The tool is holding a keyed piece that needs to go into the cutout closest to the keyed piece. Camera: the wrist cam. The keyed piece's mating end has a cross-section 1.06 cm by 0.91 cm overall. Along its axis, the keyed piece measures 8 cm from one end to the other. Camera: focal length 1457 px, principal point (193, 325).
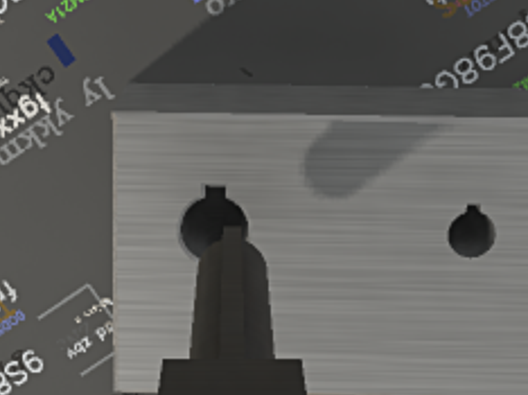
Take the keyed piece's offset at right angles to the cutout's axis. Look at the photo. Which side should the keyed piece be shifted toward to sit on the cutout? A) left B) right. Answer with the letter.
A
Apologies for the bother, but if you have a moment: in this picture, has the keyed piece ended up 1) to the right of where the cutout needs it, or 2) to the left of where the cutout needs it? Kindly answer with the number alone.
1
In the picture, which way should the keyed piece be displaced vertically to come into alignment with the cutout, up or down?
Up
